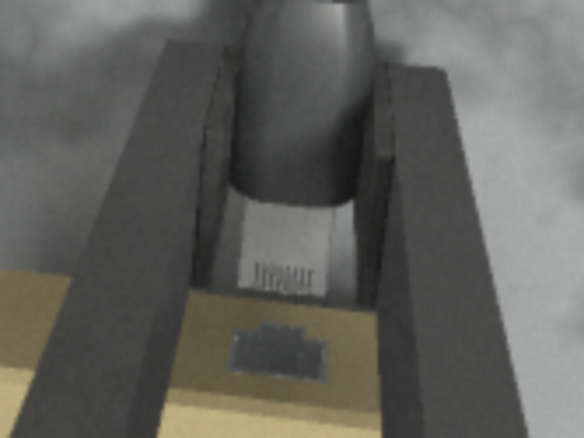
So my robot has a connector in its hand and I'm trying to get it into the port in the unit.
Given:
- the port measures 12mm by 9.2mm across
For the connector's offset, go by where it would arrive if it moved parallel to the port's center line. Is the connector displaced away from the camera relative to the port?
Yes
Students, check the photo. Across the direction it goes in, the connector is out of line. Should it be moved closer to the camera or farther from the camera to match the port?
Closer
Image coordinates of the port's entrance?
(278, 355)
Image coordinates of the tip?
(282, 277)
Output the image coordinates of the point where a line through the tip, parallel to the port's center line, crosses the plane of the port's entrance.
(275, 345)
